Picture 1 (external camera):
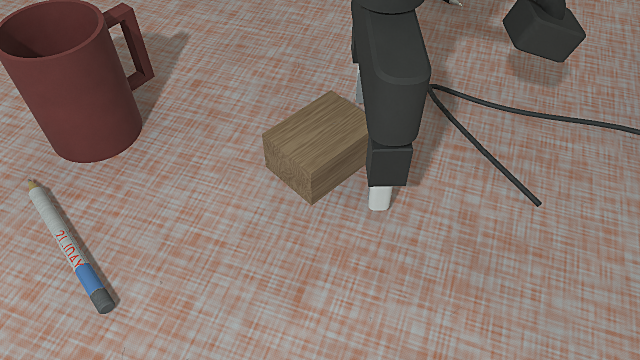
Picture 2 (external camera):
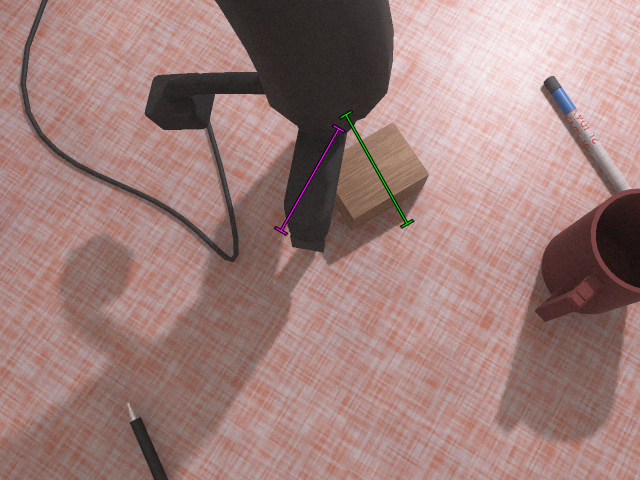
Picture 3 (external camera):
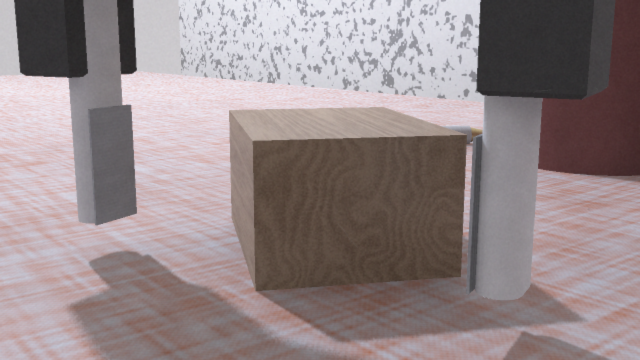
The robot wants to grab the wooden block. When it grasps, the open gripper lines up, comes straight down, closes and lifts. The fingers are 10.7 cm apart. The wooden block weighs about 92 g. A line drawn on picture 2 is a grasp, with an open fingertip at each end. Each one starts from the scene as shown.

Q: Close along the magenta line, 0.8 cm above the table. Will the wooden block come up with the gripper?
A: No.

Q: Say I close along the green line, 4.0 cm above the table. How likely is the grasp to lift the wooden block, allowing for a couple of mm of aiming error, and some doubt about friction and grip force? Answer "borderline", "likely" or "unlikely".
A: unlikely
